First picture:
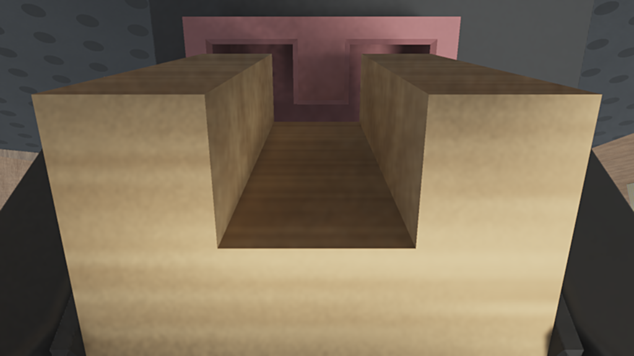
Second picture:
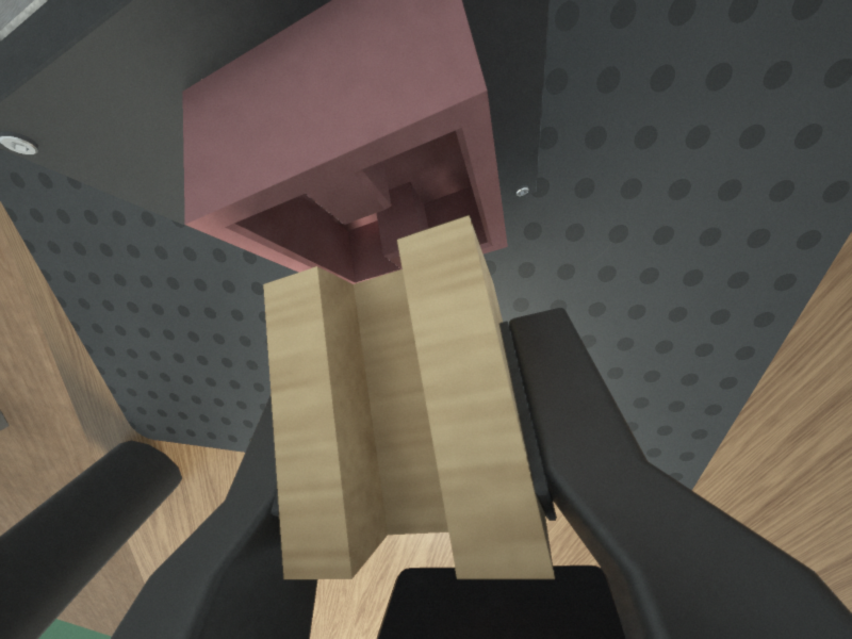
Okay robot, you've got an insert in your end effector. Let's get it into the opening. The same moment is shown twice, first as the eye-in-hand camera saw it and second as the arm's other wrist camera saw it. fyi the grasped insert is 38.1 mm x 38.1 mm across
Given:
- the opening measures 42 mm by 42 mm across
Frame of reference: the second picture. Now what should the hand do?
It's lined up and straight, so guide it straight in.
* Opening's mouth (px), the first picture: (320, 151)
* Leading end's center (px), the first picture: (316, 162)
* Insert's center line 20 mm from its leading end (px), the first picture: (316, 205)
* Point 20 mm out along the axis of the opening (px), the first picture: (321, 183)
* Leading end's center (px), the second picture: (400, 284)
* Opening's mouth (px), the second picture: (387, 238)
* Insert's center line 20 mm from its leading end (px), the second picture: (416, 373)
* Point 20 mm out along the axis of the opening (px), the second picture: (402, 322)
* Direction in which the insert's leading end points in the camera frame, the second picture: [-0.18, -0.96, 0.21]
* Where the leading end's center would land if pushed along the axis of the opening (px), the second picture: (392, 238)
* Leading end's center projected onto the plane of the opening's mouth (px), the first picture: (316, 146)
